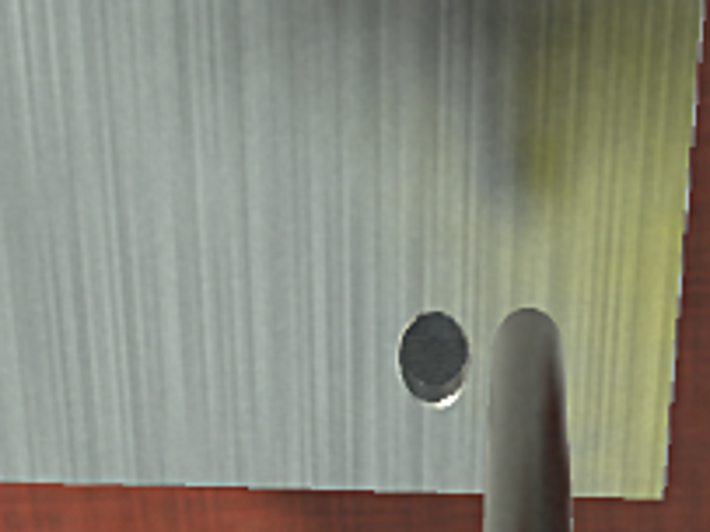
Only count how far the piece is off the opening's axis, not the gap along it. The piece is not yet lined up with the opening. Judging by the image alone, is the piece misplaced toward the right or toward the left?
Toward the right
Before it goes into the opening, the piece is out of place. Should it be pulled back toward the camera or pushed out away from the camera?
Pushed out
